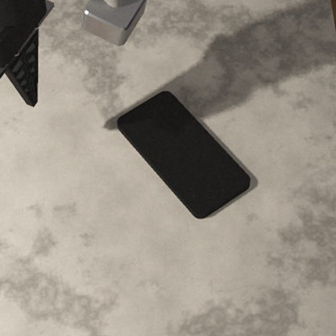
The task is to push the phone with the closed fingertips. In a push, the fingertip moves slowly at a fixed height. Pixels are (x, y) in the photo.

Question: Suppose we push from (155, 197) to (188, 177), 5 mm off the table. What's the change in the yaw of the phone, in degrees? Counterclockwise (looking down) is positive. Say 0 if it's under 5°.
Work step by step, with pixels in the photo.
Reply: In the photo, it goes mostly right.
The center of mass is at (182, 152).
The push's line passes below the center of mass.
Pushing right, below the center of mass, turns it counterclockwise.
Answer: 16
